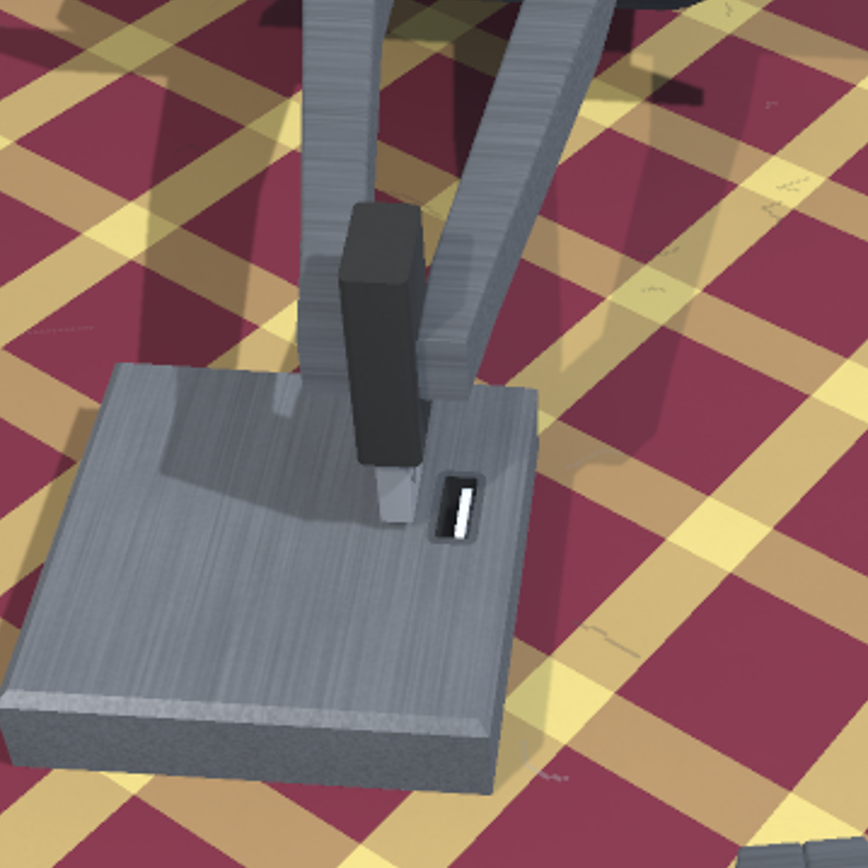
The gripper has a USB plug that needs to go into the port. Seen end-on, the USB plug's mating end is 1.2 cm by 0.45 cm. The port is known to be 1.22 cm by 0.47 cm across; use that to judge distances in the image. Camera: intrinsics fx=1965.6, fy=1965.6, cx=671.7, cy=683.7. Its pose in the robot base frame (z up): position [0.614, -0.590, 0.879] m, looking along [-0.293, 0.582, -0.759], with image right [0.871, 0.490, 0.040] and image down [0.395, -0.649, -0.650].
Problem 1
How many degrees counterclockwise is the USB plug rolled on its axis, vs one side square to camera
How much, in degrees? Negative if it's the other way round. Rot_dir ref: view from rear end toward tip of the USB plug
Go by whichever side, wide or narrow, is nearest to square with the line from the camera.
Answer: -10
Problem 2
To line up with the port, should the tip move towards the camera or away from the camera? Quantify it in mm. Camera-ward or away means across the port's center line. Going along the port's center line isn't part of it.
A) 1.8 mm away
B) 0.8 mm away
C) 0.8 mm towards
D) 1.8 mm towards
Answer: D
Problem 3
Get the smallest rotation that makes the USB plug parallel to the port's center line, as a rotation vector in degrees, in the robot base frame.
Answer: [0, 0, 0]
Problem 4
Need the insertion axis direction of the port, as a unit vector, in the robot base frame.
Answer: [0.00, 0.00, -1.00]
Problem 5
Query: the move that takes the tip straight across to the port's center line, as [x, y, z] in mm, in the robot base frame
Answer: [7.0, 3.0, 0.0]
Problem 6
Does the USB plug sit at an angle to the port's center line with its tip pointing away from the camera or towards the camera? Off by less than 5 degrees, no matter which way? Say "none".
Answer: none
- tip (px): [402, 493]
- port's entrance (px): [456, 507]
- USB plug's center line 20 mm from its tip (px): [392, 382]
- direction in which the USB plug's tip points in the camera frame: [-0.04, 0.65, 0.76]
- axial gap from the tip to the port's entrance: 1.7 mm
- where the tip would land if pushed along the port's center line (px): [402, 501]
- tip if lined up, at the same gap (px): [456, 498]
